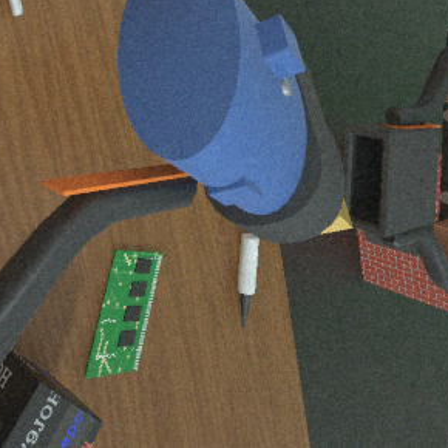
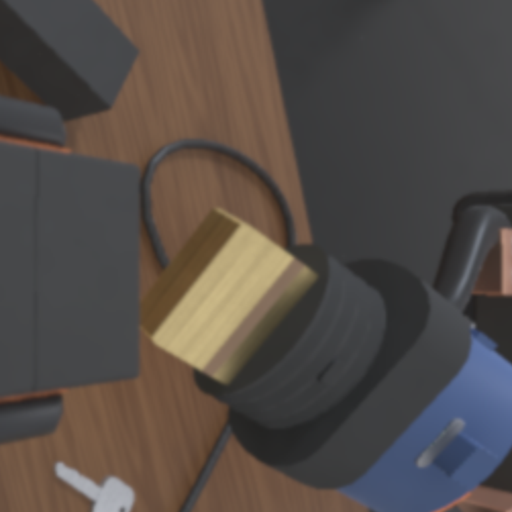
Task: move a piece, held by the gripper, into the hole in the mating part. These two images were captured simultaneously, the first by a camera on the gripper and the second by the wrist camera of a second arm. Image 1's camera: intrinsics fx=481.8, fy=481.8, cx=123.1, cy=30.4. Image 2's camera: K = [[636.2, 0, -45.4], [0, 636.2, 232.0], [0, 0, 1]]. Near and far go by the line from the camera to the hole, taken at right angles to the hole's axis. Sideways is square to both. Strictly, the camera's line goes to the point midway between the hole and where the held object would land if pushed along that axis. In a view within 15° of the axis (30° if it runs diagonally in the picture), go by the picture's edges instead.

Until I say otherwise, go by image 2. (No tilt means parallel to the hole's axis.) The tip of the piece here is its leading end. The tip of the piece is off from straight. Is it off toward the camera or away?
away
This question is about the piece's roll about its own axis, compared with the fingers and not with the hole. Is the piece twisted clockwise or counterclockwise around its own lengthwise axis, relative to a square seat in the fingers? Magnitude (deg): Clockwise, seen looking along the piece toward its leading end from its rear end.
Counterclockwise, 25.6 degrees
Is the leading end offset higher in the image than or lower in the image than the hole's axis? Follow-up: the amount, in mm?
0 mm
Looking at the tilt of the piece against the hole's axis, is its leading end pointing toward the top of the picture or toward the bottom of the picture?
Up
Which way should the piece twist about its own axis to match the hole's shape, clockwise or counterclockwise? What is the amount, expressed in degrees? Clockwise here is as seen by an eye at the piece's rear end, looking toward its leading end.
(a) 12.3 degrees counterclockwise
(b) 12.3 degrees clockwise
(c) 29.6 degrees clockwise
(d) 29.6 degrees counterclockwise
c
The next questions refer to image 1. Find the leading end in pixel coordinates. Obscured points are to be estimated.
(324, 185)
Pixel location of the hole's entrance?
(364, 178)
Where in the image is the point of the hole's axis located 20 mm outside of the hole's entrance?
(327, 185)
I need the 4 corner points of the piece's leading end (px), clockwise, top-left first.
(299, 149), (326, 142), (352, 226), (321, 232)
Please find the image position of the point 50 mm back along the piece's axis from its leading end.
(252, 115)
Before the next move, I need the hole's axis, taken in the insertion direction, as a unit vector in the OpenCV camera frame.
[0.81, 0.09, 0.58]
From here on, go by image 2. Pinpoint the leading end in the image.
(182, 271)
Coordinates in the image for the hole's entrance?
(101, 269)
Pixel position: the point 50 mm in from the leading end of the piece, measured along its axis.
(351, 381)
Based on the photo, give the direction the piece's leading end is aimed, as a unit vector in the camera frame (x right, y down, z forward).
[-0.81, -0.46, -0.36]
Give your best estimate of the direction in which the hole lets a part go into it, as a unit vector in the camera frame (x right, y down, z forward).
[-0.79, -0.05, -0.61]
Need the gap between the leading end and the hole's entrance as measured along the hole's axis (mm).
22 mm
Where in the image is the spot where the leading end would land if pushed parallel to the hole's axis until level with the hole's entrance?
(101, 270)
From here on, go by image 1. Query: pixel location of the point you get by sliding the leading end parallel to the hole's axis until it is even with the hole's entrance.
(364, 178)
